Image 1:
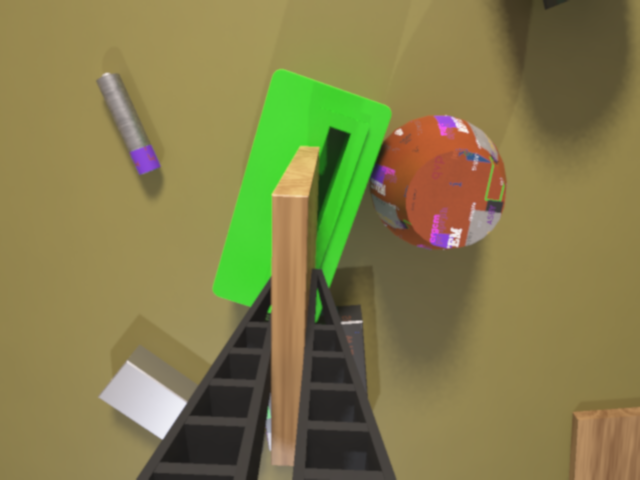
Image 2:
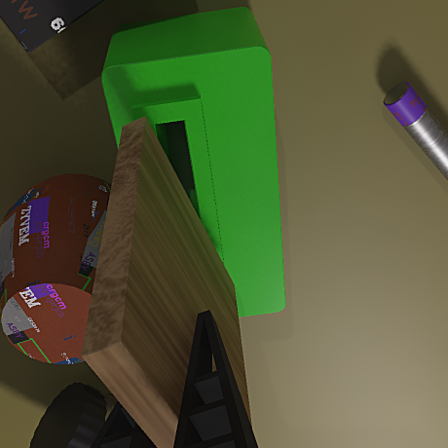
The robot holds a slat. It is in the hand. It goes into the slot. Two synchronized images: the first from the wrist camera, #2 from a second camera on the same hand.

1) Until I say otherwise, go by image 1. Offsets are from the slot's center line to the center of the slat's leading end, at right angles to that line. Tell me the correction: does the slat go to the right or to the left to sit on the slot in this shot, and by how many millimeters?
To the right, 2 millimeters
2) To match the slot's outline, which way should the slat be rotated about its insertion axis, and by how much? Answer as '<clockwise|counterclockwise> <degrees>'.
clockwise 16
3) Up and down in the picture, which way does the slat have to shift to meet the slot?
Up
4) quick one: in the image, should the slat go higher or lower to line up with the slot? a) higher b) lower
a
